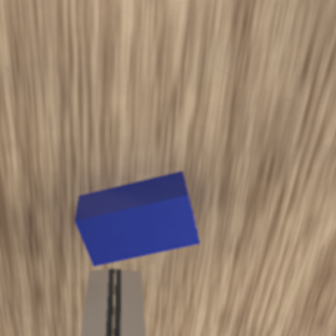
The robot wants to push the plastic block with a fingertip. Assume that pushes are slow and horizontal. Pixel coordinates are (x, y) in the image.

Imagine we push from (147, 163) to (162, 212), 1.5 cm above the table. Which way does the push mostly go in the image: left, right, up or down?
down

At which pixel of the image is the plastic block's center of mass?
(137, 219)

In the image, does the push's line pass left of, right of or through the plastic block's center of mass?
Right of it

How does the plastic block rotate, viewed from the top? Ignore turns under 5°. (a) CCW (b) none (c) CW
c
